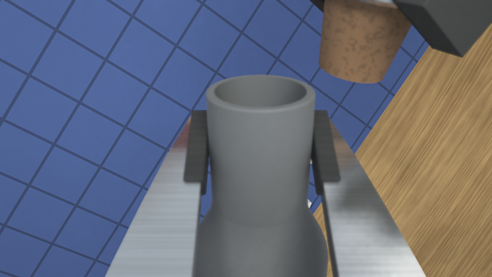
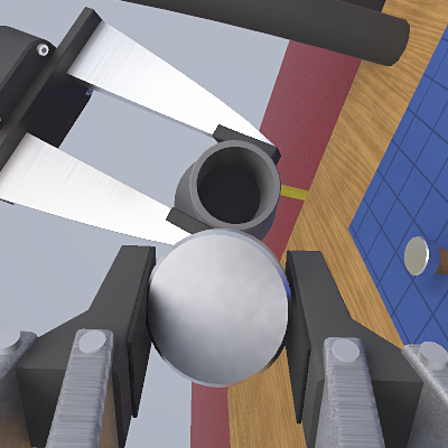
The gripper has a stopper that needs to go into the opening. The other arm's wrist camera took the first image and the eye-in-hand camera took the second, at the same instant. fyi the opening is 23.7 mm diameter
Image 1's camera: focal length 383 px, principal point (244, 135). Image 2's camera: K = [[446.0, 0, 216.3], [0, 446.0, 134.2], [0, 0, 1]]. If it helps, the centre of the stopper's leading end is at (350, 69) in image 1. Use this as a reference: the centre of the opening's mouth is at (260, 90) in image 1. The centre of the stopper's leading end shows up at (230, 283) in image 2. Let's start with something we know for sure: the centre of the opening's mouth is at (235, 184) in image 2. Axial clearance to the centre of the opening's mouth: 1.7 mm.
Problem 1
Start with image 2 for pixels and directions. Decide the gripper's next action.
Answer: Swing the stopper's rear end 9 degrees right and 5 degrees toward the top of the picture, pivoting on its leading end. Shift the stopper 1.8 mm right and 28.4 mm toward the top of the picture. Then slide it straight in.
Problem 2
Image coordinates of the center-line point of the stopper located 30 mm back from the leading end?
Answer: (218, 304)
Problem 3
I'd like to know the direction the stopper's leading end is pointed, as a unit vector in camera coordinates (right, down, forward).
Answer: [0.12, 0.17, 0.98]
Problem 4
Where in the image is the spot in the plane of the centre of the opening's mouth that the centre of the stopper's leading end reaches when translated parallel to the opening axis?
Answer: (230, 282)
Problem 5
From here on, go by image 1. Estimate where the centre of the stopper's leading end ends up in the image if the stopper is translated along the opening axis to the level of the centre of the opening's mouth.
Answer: (349, 75)
